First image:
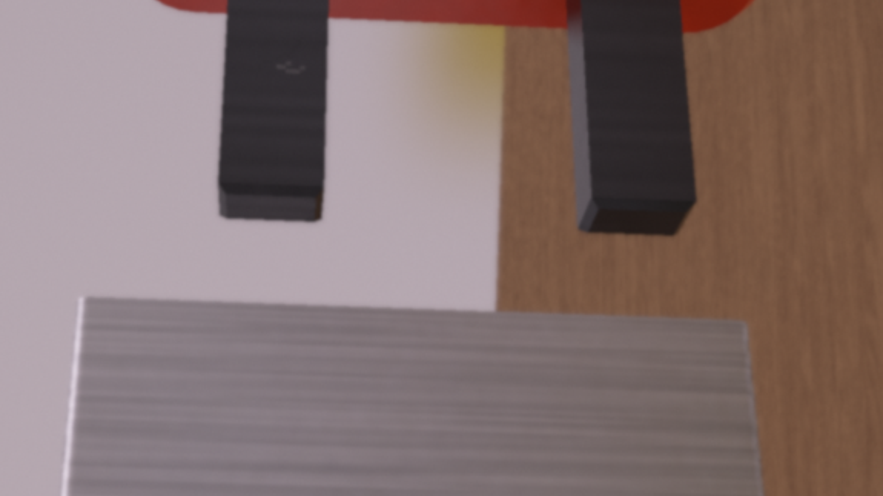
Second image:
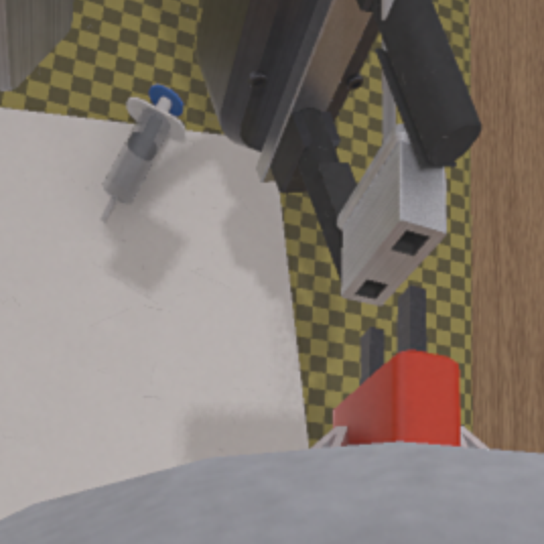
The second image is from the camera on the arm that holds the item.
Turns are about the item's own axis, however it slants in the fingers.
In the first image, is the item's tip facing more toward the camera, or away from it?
toward
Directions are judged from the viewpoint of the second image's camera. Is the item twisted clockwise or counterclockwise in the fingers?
clockwise
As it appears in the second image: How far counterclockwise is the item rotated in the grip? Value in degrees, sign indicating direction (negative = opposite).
-25
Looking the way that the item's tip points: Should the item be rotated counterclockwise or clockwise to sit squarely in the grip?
counterclockwise
